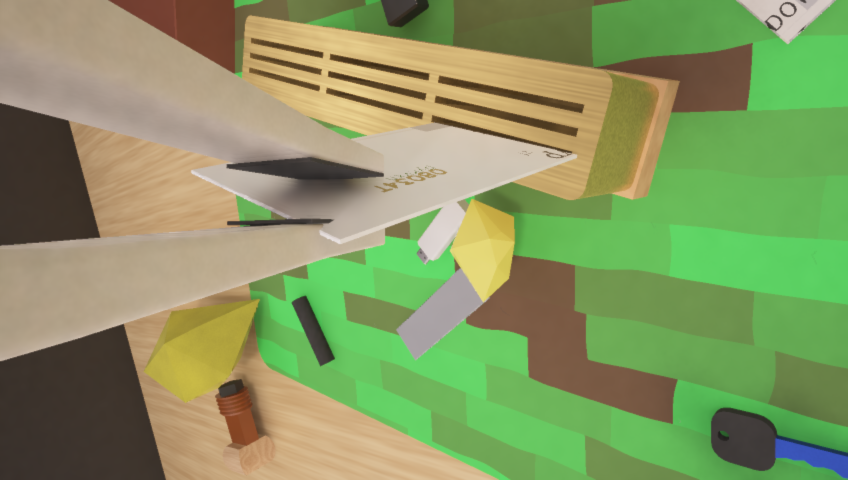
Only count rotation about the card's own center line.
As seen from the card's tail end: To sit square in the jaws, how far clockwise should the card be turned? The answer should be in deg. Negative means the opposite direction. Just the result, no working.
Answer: -19
